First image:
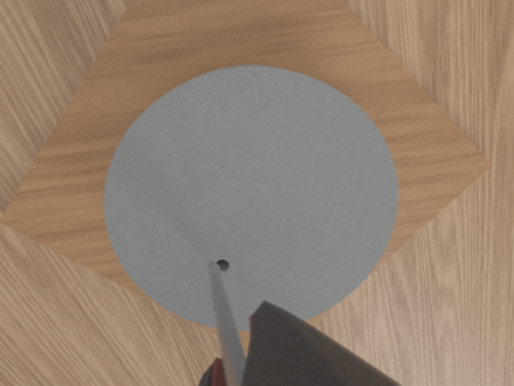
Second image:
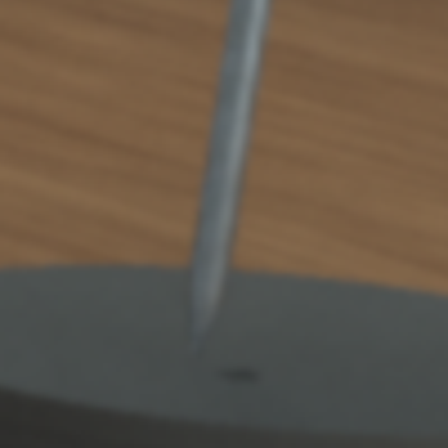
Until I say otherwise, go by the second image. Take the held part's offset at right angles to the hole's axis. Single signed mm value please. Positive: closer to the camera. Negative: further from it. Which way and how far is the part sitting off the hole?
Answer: -1.8
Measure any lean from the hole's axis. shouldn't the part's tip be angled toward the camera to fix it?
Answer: no
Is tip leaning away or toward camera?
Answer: toward
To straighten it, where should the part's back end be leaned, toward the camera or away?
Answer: It should be leaned toward the camera.
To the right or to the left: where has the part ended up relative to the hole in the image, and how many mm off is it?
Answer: To the left, 5.2 mm
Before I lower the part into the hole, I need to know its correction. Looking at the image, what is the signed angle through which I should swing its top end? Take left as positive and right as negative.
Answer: 5°
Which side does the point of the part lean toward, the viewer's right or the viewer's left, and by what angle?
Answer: The viewer's left, 5°
